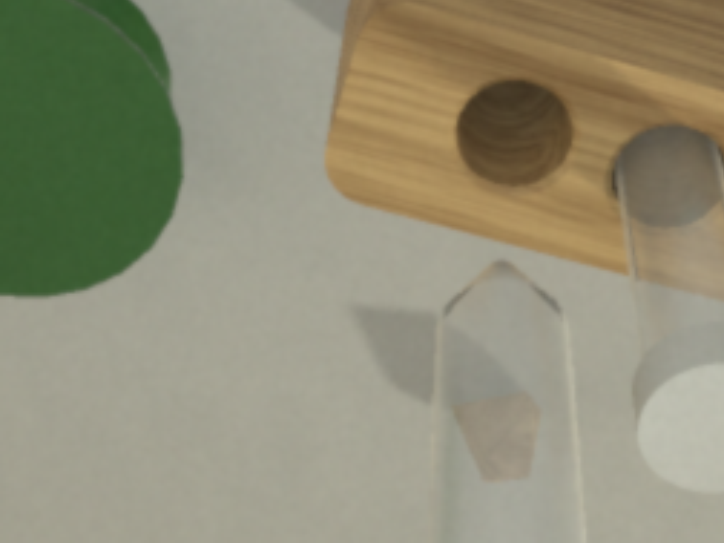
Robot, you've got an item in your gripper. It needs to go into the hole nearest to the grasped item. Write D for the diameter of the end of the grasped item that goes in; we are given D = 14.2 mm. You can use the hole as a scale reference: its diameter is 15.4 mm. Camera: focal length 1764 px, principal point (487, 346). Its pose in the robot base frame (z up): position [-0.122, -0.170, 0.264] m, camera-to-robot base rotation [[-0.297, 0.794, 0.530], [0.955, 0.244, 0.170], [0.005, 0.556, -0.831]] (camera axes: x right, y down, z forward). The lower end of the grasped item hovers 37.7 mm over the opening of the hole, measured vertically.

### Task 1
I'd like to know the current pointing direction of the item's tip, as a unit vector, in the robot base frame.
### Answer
[0.00, 0.00, -1.00]
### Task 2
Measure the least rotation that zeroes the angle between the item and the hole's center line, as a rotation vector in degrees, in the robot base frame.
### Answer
[0, 0, 0]
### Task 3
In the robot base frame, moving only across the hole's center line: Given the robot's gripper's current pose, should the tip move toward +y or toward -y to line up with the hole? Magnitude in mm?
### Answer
2.8 mm +y
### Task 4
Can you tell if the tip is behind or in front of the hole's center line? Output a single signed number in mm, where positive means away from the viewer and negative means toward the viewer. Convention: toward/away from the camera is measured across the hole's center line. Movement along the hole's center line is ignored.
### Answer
-2.5
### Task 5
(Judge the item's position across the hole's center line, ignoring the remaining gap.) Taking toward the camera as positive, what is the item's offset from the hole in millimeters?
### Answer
2.5 mm
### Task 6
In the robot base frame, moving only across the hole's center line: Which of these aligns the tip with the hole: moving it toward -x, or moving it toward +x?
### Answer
+x
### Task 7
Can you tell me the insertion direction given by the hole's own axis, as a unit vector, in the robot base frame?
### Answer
[0.00, 0.00, -1.00]
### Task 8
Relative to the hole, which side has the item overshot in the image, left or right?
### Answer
Left
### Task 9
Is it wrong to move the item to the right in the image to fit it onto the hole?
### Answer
No
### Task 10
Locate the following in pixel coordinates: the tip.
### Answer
(501, 273)
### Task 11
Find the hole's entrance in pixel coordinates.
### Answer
(514, 137)
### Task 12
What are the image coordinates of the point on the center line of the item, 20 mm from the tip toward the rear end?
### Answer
(503, 376)
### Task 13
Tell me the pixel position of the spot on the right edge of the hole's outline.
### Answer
(573, 135)
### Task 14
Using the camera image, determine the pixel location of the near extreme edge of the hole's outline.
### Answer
(512, 83)
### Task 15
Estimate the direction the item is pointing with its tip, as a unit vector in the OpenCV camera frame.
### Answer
[-0.01, -0.56, 0.83]
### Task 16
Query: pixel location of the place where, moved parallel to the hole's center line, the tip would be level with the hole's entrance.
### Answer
(497, 120)
